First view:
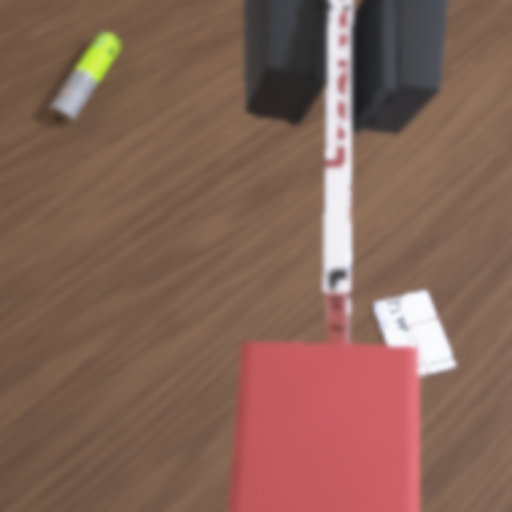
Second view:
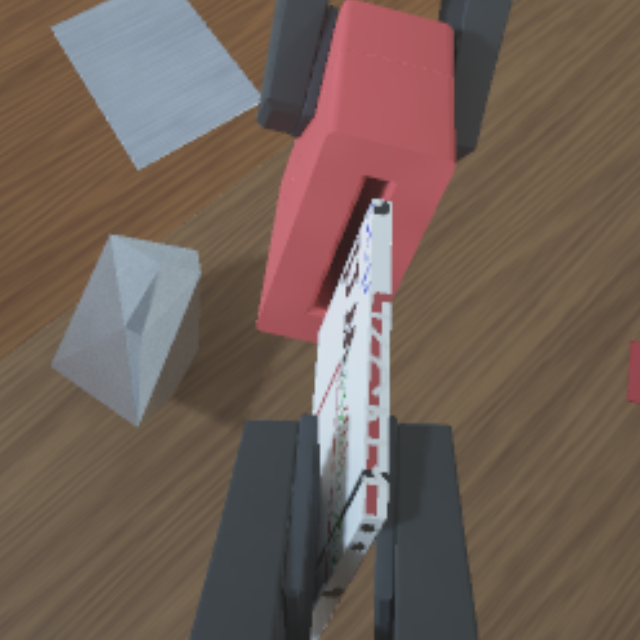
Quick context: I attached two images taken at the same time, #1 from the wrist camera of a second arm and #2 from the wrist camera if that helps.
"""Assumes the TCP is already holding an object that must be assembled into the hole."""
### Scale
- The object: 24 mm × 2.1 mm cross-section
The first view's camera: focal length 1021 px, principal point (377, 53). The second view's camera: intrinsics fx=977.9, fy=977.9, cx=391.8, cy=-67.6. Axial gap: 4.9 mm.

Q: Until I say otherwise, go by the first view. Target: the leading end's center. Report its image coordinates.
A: (337, 324)
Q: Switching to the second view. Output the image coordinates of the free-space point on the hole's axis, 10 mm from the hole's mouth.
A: (342, 326)
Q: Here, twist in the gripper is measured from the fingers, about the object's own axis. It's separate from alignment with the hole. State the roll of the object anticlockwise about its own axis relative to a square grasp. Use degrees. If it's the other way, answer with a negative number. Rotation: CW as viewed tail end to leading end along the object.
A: -15
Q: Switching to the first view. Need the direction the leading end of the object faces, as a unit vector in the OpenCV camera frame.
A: [0.00, 0.88, -0.47]
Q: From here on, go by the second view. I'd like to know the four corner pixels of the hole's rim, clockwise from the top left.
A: (366, 180), (389, 185), (333, 316), (312, 311)
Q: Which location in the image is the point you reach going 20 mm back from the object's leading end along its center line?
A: (344, 445)
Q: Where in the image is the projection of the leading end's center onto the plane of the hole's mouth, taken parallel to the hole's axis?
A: (356, 233)
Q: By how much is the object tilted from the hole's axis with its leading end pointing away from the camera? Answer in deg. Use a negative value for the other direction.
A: 0
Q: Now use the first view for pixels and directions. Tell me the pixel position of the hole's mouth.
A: (336, 383)
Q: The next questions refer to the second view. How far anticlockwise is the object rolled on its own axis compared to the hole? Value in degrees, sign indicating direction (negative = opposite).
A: 1
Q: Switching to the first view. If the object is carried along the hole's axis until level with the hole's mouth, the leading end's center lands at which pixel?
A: (335, 377)
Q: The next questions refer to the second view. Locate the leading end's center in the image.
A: (353, 269)
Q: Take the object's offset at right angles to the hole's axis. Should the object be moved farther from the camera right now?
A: Yes
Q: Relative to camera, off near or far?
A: Near
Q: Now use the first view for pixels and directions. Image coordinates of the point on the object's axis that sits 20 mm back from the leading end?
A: (340, 135)
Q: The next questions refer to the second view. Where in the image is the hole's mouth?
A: (348, 252)
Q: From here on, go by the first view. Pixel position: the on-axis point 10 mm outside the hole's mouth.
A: (340, 282)
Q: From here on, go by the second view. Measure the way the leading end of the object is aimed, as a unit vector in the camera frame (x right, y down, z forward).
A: [0.01, -0.55, 0.84]
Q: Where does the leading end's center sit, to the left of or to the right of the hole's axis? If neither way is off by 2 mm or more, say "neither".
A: neither
